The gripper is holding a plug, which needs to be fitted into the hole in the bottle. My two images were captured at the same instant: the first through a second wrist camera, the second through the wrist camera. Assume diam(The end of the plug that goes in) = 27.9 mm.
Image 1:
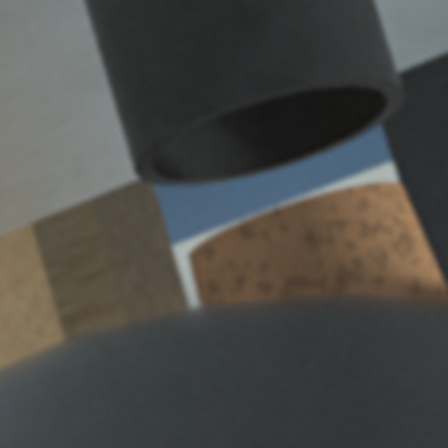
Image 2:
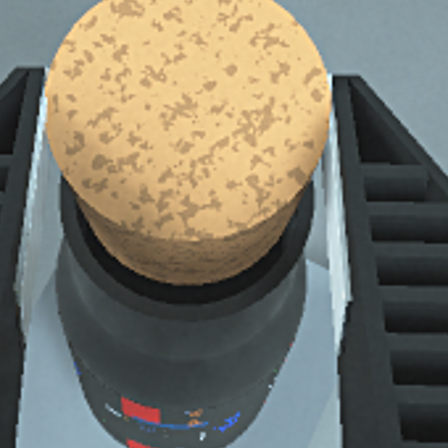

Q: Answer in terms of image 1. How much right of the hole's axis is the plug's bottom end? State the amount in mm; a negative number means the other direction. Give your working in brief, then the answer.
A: Leading end at [296, 223], hole at [271, 136]
Gap along the axis ≈ 10.9 mm
Pushed straight in, it lands at [268, 134]
Its miss has a component of 1.7 px left
Scale that way ≈ 8.61 px/mm
Offset = 1.7 / 8.61 = 0.2 mm
Final answer: -0.2
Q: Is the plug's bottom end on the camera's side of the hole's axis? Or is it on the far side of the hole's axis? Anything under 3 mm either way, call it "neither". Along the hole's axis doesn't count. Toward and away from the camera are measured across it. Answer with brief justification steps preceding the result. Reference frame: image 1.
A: Image 1: leading end at [296, 223], hole at [271, 136]
Image 2: leading end at [188, 178], hole at [187, 194]
Let g be the gap along the axis, d the offset away from image 1's camera, and s the offset to the right in image 1
s ≈ -0.2 mm
In image 1 it looks 10.2 mm out along the axis: 0.97 g + 0.26 d = 10.2
In image 2 it looks 1.8 mm out along the axis: 0.29 g + 0.95 d + 0.1 s = 1.8
Solving: g = 10.9 mm, d = -1.4 mm
Final answer: neither
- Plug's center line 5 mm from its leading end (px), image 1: [309, 264]
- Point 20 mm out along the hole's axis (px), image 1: [321, 299]
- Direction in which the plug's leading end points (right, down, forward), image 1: [-0.32, -0.95, 0.05]
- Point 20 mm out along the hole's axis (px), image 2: [190, 142]
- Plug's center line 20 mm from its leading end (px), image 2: [187, 118]
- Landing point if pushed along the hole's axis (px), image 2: [186, 205]
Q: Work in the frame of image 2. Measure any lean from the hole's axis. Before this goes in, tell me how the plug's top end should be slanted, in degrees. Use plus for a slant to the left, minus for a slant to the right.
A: -2°
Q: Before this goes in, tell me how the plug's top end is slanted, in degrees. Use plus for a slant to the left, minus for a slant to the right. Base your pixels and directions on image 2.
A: +2°
